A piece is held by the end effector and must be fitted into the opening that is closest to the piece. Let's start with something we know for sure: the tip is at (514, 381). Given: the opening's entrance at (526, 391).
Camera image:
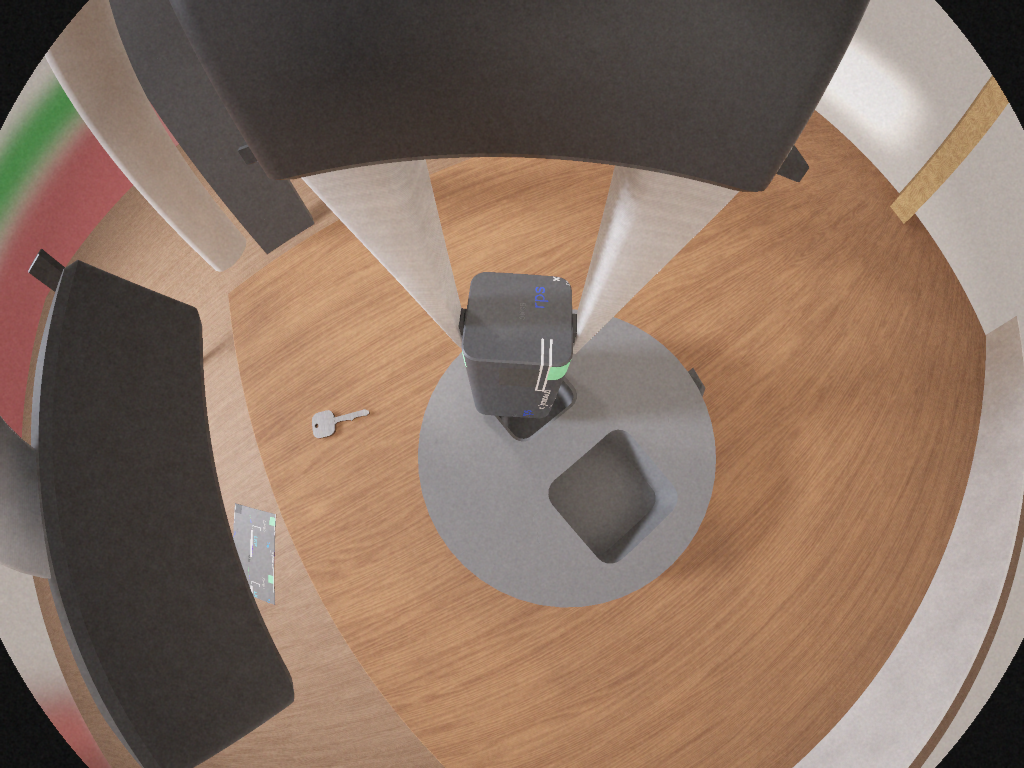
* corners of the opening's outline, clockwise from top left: (474, 386), (531, 343), (578, 396), (521, 443)
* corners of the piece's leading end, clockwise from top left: (482, 347), (550, 352), (548, 418), (475, 413)
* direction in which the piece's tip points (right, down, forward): [-0.02, 0.37, 0.93]
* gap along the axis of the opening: 9.7 mm
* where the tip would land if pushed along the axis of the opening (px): (514, 386)

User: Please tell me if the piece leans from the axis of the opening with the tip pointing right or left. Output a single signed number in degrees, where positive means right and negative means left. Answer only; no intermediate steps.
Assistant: -2

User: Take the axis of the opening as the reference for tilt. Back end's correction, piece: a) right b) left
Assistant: b

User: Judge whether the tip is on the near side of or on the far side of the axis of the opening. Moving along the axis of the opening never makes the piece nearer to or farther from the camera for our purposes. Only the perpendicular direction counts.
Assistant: far side

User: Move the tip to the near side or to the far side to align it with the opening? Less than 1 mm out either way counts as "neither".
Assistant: near side

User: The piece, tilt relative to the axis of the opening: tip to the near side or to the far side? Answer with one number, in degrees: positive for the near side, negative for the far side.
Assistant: 3

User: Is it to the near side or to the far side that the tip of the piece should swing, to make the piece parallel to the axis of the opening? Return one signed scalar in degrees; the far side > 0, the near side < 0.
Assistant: 3
